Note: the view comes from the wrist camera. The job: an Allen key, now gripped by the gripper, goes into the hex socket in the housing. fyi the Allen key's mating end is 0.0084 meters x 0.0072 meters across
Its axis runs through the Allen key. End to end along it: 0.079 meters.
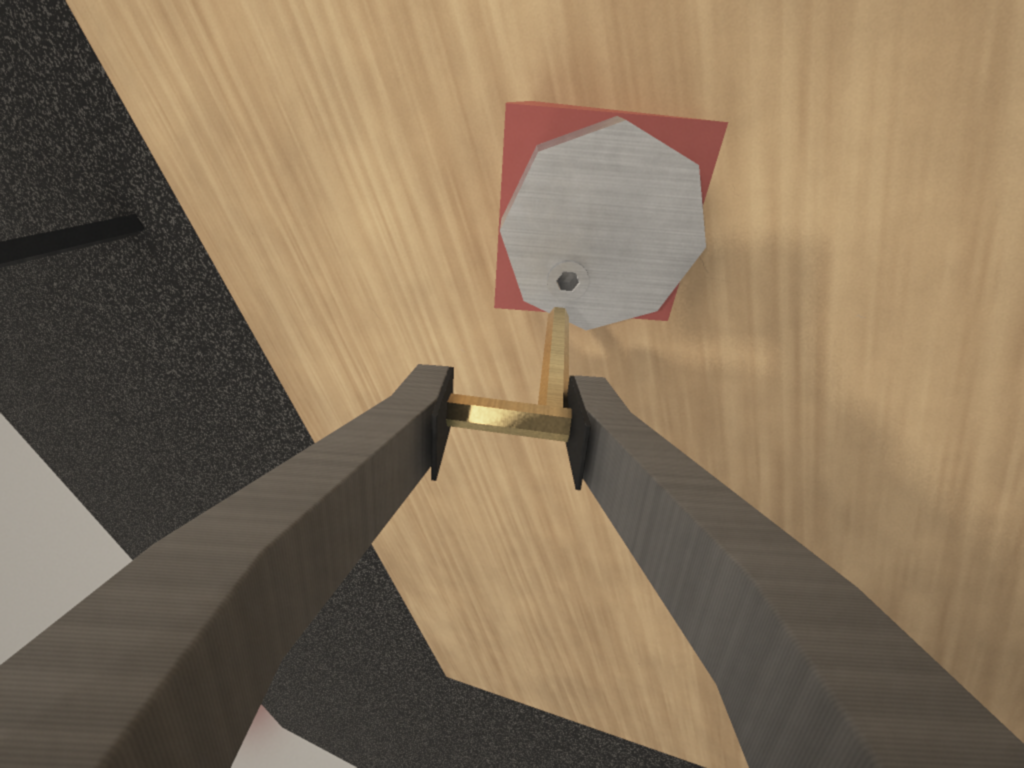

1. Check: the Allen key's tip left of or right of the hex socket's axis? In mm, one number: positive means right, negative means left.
-6.0
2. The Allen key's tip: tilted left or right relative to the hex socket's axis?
Right
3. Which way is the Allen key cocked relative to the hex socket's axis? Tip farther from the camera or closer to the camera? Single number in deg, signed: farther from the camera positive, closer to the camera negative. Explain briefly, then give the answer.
If it were straight, the Allen key would be seen about 27° from end-on
It's seen about 21° from end-on
Its rear end leans 27 - 21 = 6° closer to the camera, so its tip points farther from the camera
Answer: +6
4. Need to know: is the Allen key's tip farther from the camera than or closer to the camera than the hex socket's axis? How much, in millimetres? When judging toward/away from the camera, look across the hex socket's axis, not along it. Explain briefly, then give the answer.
Tip at [558, 315], hex socket at [567, 282]
Gap along the axis ≈ 13.4 mm
Pushed straight in, it lands at [556, 301]
Its miss has a component of 16.4 px farther from the camera
Scale that way ≈ 2.22 px/mm
Offset = 16.4 / 2.22 = 7.4 mm
Answer: Farther, 7.4 mm
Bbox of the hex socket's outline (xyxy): [557, 272, 578, 291]
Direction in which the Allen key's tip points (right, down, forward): [0.11, -0.48, 0.87]
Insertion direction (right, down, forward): [0.02, -0.56, 0.82]
